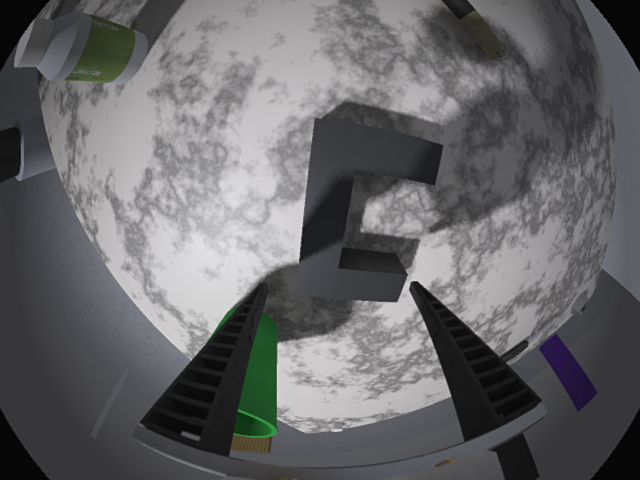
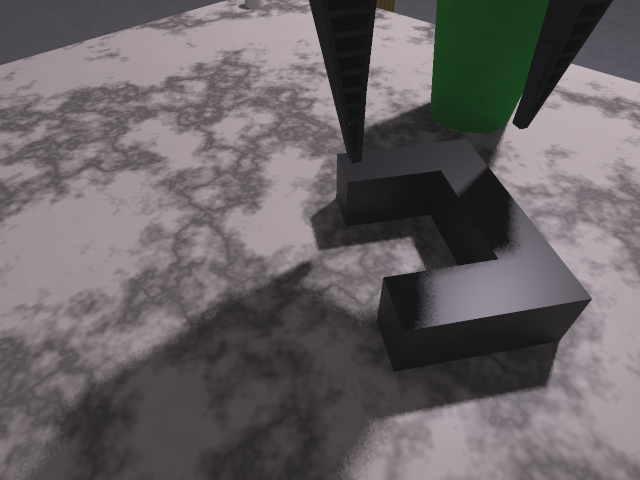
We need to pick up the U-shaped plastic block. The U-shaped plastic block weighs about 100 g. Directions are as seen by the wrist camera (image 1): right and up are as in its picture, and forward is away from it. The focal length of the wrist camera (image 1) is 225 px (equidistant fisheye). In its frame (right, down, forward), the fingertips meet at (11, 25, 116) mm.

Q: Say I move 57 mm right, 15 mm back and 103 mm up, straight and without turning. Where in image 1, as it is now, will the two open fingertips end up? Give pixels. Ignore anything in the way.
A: (374, 94) and (486, 117)

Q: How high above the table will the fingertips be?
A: 10 mm

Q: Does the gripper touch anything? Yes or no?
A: Yes

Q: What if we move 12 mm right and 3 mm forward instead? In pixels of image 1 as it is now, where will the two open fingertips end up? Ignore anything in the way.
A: (291, 285) and (426, 282)

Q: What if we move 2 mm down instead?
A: (268, 289) and (409, 288)

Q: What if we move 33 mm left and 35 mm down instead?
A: (218, 340) and (348, 347)
